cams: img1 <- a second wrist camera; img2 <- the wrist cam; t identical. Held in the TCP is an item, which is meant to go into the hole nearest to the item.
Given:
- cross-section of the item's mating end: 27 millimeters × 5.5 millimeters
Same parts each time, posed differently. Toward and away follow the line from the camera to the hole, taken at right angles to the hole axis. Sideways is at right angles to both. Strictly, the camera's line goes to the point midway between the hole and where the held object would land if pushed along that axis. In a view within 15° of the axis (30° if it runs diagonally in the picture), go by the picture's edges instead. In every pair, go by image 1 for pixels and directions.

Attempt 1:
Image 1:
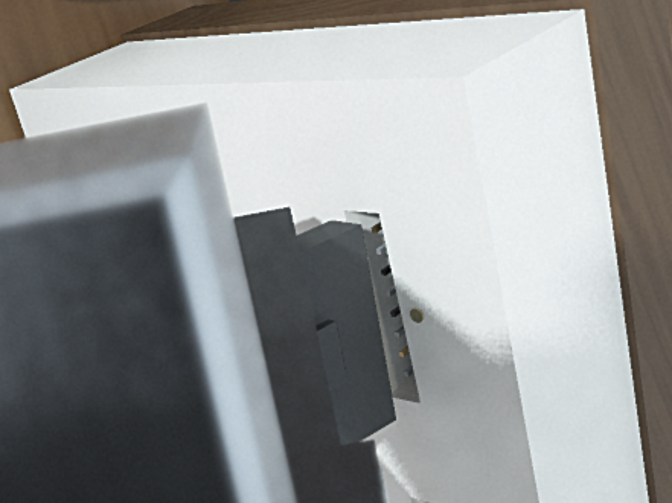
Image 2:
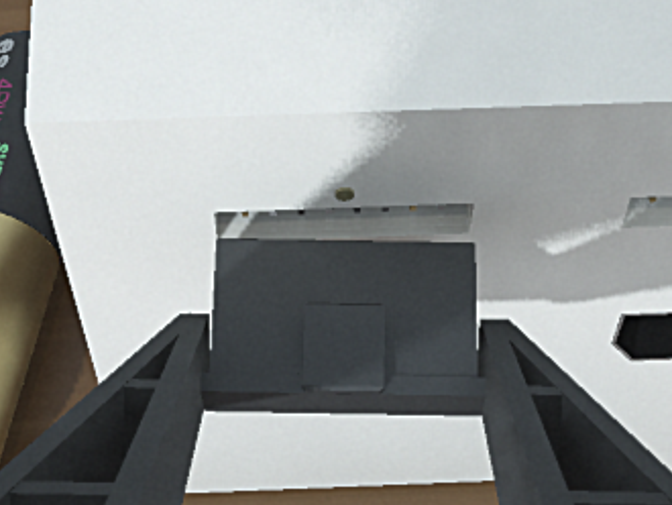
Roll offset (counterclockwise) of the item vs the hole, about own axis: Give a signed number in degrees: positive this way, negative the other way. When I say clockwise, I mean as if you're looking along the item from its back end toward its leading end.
+0.2
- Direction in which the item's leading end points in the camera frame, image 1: [0.75, -0.38, 0.54]

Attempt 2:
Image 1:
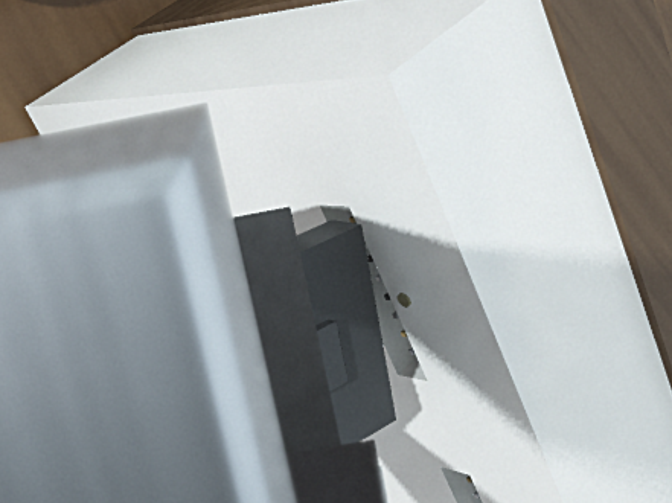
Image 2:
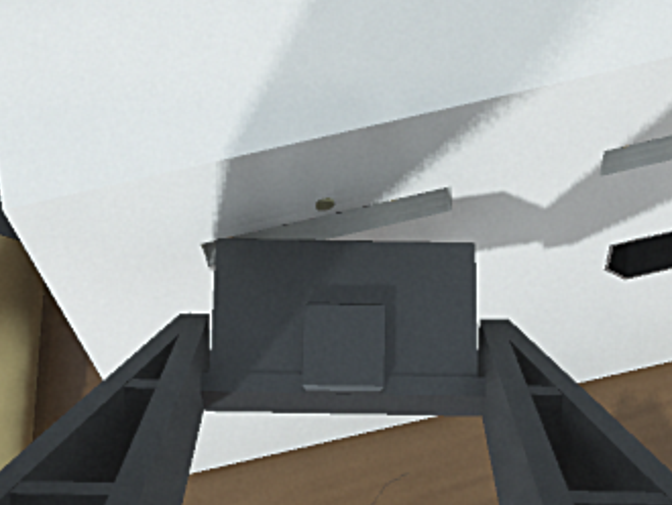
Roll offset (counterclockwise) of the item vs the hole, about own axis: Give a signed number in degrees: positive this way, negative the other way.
-4.0
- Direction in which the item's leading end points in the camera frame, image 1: [0.75, -0.38, 0.54]

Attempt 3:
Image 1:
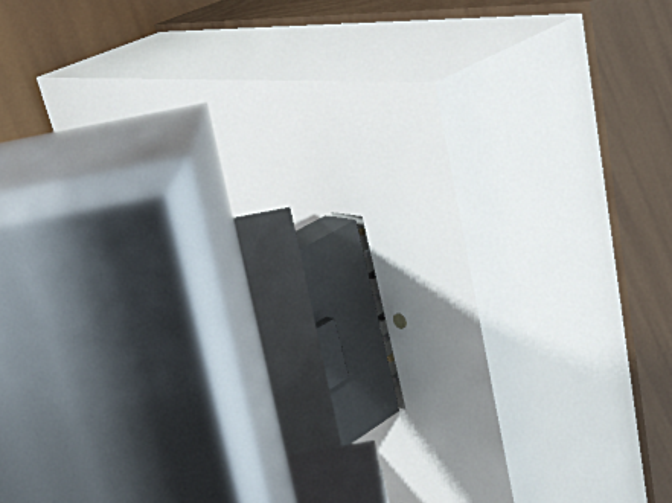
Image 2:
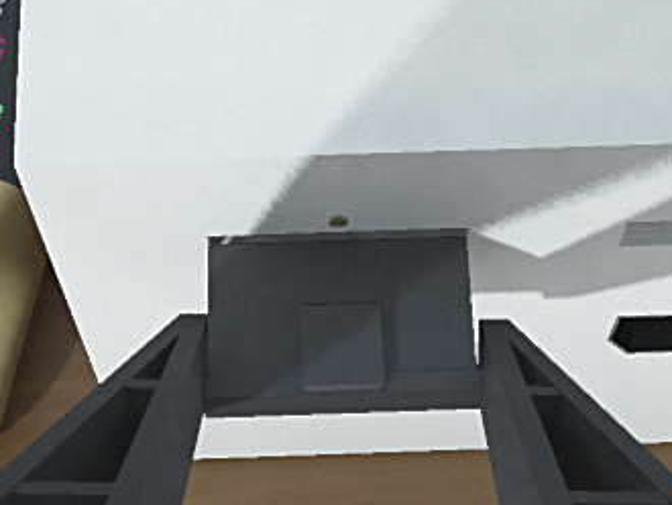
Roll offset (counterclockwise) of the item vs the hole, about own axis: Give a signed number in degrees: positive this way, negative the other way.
0.0
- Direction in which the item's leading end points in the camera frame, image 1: [0.74, -0.43, 0.53]
